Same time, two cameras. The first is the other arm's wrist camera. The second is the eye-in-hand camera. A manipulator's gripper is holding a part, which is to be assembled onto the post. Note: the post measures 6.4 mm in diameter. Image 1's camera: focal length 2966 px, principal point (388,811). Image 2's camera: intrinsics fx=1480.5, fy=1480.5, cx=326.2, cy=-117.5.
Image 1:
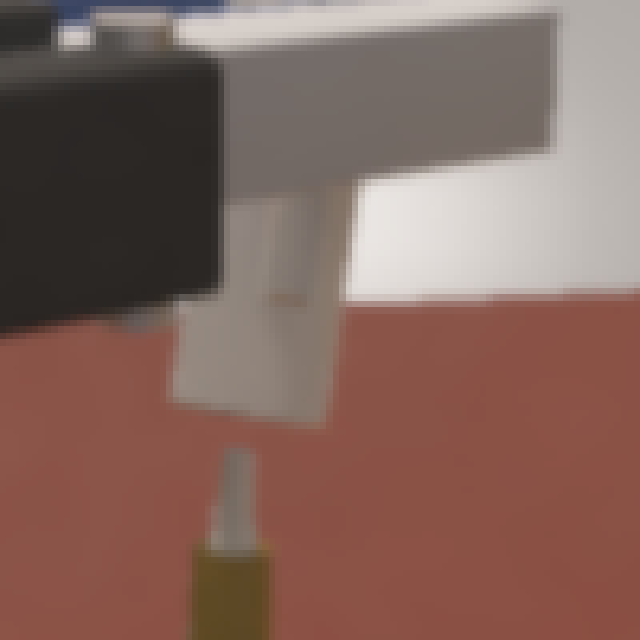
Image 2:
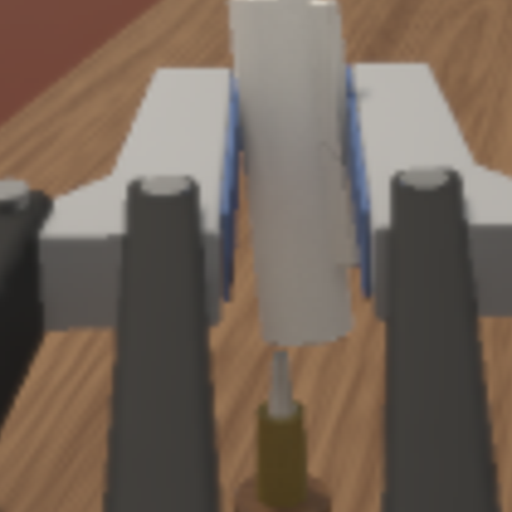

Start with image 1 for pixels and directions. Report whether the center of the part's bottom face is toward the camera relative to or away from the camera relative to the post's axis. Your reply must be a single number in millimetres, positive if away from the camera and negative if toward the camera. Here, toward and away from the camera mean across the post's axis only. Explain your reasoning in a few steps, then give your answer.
Image 1: leading end at (247,415), post at (237,450)
Image 2: leading end at (307,334), post at (280,354)
Let g be the gap along the axis, d the offset away from image 1's camera, and s the offset to the right in image 1
s ≈ 0.6 mm
In image 1 it looks 2.4 mm out along the axis: 0.97 g + 0.25 d = 2.4
In image 2 it looks 3.2 mm across the axis (right is positive): -0.78 d + 0.63 s = 3.2
Solving: g = 3.4 mm, d = -3.6 mm
Final answer: -3.6
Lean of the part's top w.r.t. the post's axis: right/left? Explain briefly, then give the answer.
Leading end at (247,415)
20 mm back along its center line: (291,123)
If it were straight, that would be at (260,123)
The difference has a component of 30.9 px right
At about 14.81 px/mm, that's 30.9 / 14.81 = 2.1 mm
Its top leans asin(2.1 / 20) = 6° that way, so its leading end points left
Final answer: Right
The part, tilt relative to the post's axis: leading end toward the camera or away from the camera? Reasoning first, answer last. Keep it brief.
If it were straight, the part would be seen about 76° from end-on
It's seen about 88° from end-on
Its top leans 88 - 76 = 12° away from the camera, so its leading end points toward the camera
Final answer: Toward
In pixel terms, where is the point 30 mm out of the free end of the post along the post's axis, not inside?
(256,15)
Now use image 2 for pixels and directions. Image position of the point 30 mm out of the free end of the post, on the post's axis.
(278,112)
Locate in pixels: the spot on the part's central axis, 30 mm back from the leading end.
(281,78)
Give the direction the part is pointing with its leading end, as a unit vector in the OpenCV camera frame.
[0.10, 0.99, -0.04]
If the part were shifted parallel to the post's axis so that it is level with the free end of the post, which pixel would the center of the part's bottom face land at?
(307,361)
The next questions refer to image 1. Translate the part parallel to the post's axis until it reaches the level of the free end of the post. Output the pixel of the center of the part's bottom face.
(245,463)
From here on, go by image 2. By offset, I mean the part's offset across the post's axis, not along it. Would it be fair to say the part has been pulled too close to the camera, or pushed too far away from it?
pulled
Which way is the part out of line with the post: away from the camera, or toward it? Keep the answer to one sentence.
It is out of line toward the camera.
